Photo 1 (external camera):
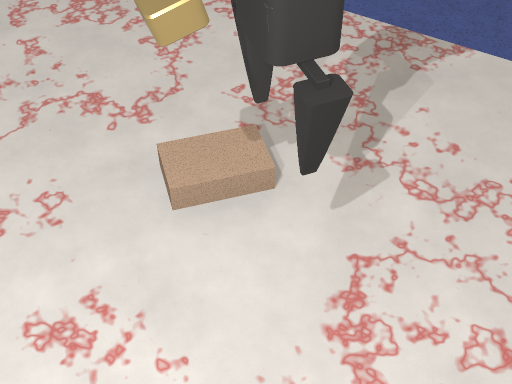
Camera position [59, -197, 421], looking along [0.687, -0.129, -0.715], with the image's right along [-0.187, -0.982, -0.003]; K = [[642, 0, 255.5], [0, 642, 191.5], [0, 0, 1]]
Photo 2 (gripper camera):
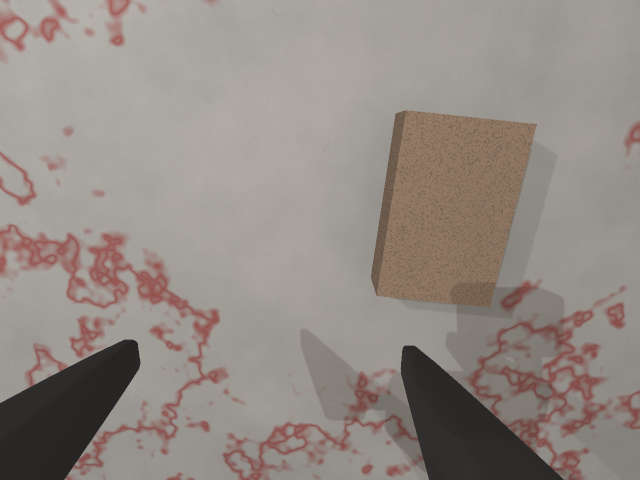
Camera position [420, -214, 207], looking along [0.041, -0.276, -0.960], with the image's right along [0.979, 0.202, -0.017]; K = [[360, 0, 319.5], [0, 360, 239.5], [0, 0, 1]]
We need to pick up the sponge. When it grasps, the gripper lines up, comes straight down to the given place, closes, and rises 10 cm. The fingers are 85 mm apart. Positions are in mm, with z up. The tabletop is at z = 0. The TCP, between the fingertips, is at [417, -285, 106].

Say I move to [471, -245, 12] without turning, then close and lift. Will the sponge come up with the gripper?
No.

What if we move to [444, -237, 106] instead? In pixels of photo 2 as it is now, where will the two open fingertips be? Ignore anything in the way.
[242, 231] and [536, 236]

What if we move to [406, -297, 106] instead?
[105, 378] and [361, 384]

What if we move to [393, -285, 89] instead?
[97, 314] and [329, 319]
